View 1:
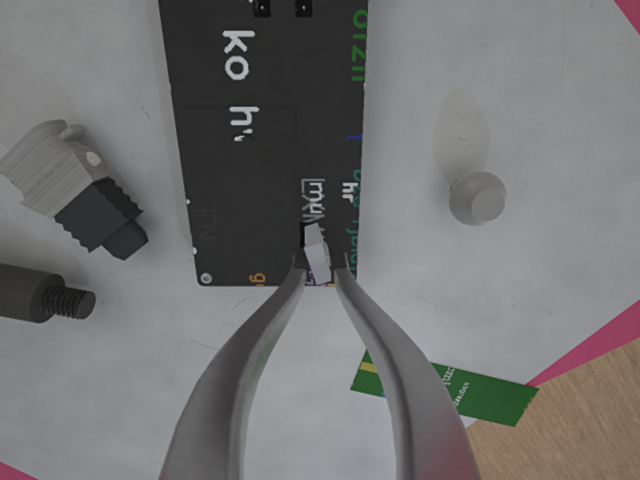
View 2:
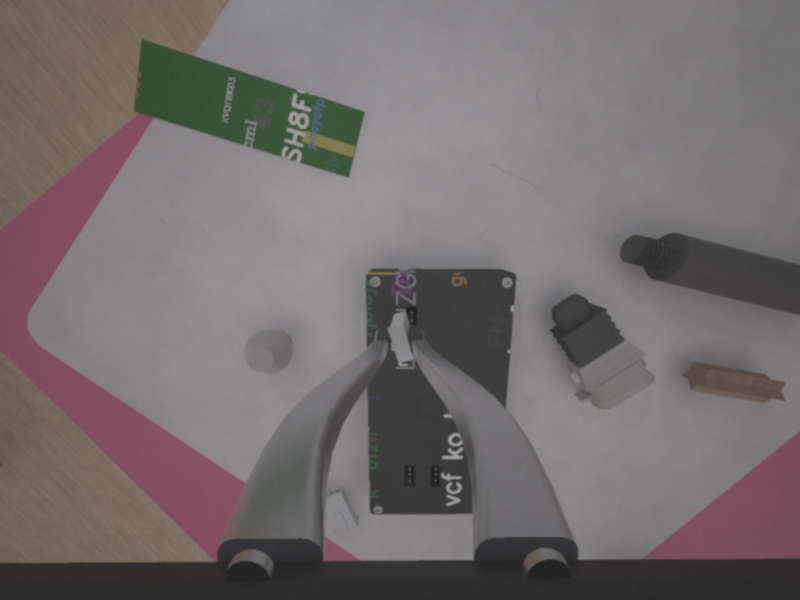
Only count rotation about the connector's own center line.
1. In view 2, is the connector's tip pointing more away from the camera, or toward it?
Away
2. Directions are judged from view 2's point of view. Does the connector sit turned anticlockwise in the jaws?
Yes
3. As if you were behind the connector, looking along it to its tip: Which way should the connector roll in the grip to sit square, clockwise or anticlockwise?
Clockwise
